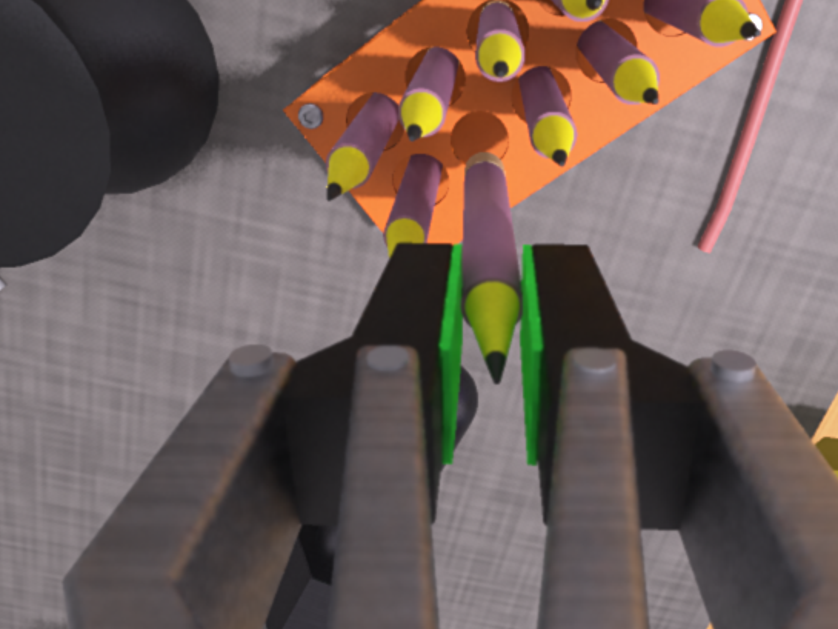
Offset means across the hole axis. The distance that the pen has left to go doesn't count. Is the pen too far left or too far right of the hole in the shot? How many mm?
Right, 1.4 mm
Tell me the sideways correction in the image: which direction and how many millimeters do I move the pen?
Left, 1.4 mm
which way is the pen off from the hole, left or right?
right
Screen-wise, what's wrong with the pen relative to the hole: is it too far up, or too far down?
It's too far down on the screen.
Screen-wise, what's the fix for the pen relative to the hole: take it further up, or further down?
Take it further up on the screen.
